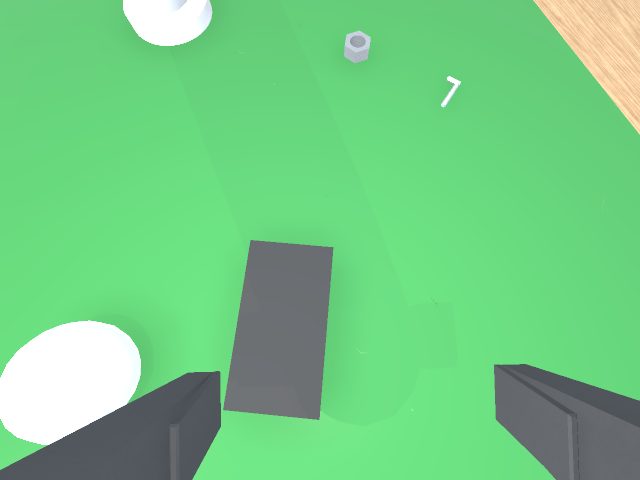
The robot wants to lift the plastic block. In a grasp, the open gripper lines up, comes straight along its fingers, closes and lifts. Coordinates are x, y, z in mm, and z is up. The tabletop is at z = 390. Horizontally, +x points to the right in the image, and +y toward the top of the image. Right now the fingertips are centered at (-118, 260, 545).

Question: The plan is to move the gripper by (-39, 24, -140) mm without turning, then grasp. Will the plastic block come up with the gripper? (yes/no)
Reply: yes

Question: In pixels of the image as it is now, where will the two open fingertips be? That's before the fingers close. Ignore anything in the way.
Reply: (230, 323) and (339, 321)

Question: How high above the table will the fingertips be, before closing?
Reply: 16 mm
